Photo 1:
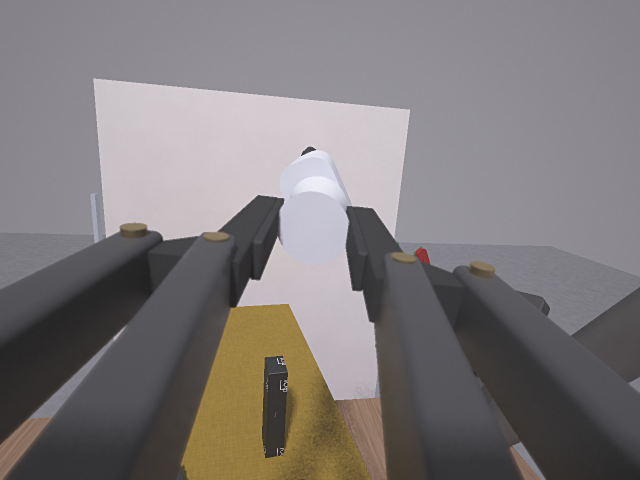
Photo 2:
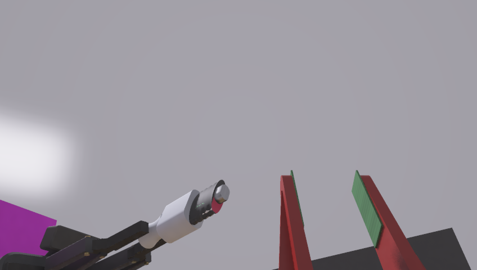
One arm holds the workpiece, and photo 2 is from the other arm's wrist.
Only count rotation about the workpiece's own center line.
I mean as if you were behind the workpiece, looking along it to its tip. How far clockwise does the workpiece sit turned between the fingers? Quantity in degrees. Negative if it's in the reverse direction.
-30
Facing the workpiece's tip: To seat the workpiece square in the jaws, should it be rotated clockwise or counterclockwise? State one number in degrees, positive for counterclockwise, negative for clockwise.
30
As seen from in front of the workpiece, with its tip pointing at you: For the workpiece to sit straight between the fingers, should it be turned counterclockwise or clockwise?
Counterclockwise
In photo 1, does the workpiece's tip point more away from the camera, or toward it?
Away
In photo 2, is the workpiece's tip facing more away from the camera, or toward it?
Toward
